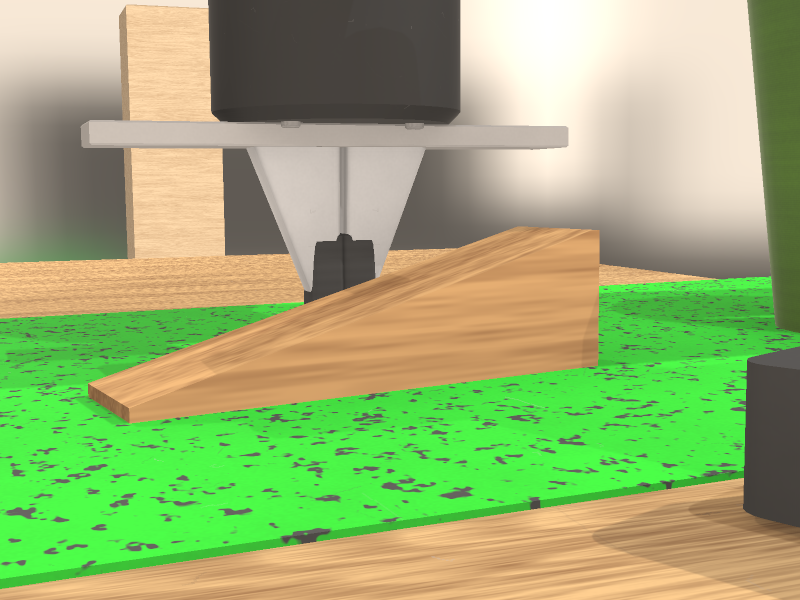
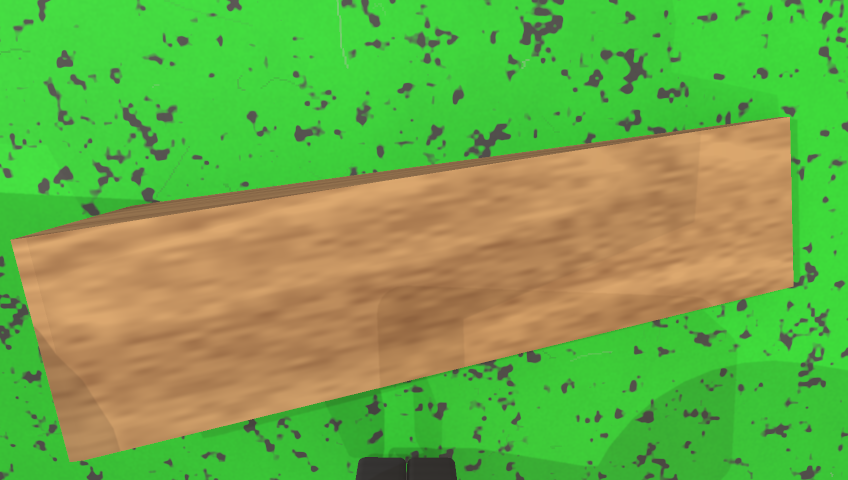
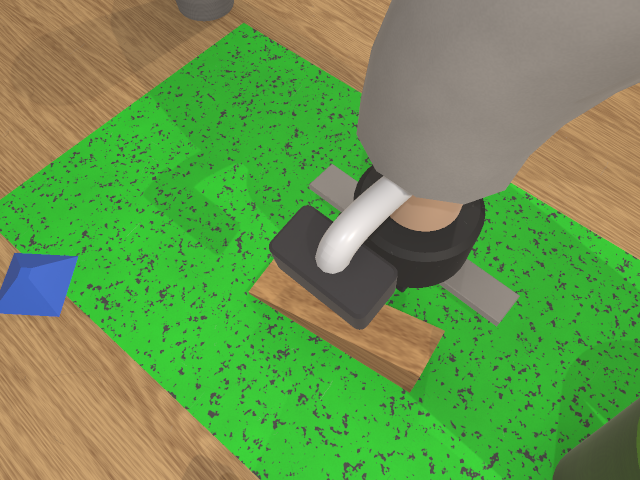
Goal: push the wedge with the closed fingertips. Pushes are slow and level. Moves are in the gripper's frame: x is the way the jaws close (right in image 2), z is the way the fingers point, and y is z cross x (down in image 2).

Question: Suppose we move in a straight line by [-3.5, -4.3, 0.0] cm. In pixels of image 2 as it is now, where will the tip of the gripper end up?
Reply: [209, 255]

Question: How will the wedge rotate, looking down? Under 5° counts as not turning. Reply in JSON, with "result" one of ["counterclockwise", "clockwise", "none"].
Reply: {"result": "clockwise"}
